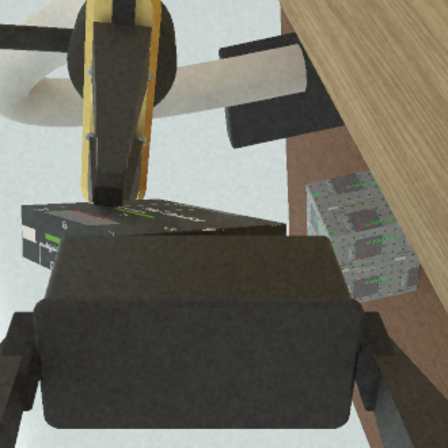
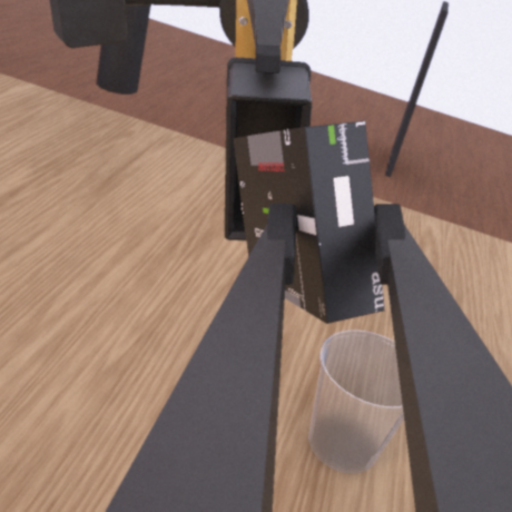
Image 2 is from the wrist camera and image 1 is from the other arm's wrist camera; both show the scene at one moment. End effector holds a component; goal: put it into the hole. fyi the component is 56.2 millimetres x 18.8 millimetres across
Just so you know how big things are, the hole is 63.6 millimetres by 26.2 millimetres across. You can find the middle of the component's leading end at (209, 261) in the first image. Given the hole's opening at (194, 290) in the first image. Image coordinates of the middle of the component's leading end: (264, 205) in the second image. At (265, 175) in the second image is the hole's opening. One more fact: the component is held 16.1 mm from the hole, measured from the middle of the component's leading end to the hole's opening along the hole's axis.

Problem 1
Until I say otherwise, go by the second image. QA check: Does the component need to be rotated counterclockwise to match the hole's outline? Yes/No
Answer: No

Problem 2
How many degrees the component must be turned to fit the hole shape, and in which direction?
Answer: 6° clockwise
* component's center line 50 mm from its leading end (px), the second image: (307, 214)
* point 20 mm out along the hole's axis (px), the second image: (265, 201)

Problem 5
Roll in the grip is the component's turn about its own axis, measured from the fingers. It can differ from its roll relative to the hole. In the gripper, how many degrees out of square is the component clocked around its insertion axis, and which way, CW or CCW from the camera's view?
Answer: 7° CCW
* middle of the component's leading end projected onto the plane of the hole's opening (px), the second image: (264, 184)

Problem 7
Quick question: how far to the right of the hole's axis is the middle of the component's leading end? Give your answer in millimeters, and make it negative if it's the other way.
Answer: -0.3
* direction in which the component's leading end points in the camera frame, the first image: [0.50, 0.20, -0.84]
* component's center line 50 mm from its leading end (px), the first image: (130, 237)

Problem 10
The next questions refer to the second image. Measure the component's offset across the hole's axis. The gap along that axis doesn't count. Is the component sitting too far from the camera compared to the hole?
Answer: Yes

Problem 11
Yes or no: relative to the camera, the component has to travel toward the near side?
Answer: Yes

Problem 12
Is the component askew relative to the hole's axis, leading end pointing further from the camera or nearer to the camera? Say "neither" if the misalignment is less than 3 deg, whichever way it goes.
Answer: further

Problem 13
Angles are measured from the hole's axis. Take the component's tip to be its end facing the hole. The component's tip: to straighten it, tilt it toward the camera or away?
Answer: Toward, by 31°.
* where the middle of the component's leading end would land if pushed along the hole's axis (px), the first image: (211, 289)

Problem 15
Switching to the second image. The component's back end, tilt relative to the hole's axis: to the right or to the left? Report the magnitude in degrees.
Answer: right, 17 deg
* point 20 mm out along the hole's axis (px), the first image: (193, 255)
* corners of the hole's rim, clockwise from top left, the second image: (235, 104), (302, 108), (291, 236), (232, 234)
